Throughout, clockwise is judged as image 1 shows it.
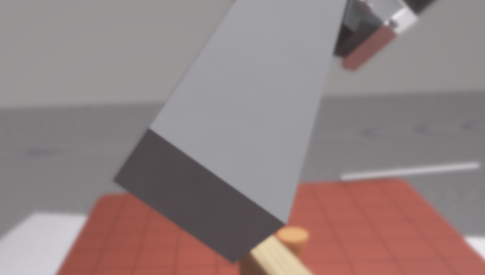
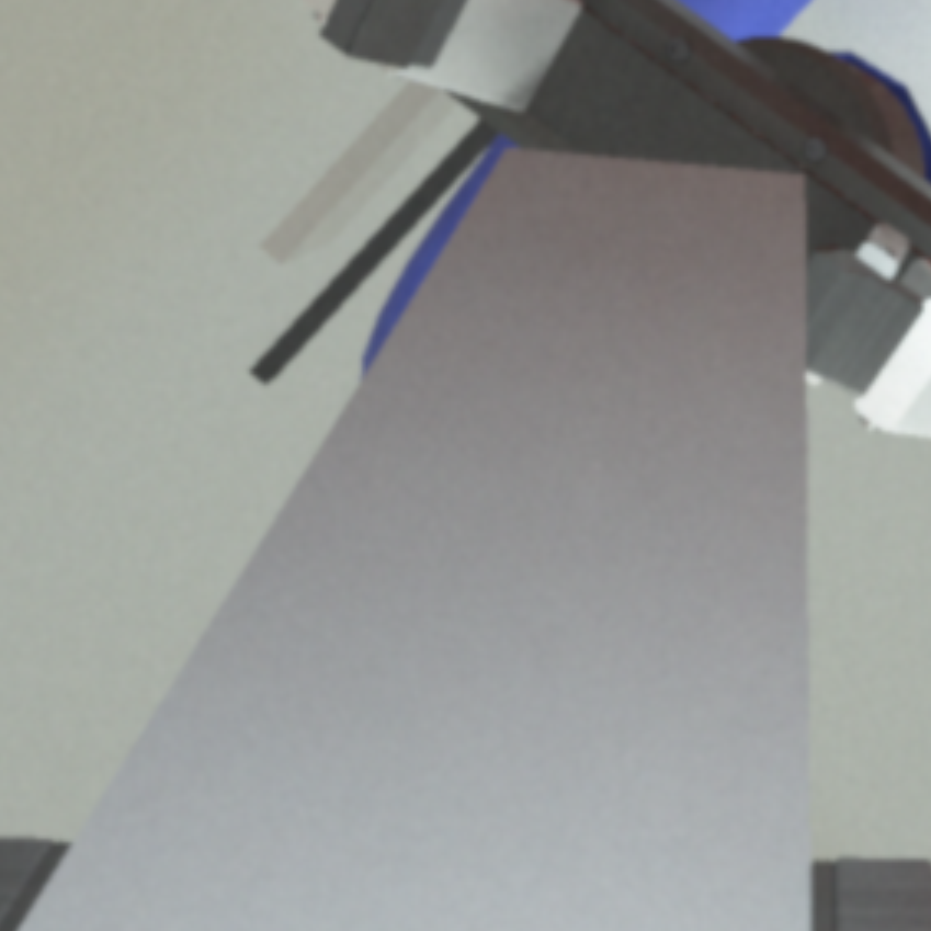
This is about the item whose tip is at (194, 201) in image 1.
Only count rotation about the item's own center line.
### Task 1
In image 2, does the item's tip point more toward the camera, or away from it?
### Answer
Away

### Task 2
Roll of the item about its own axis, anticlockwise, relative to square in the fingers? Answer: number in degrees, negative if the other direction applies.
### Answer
4

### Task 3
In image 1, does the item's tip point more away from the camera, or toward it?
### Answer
Toward
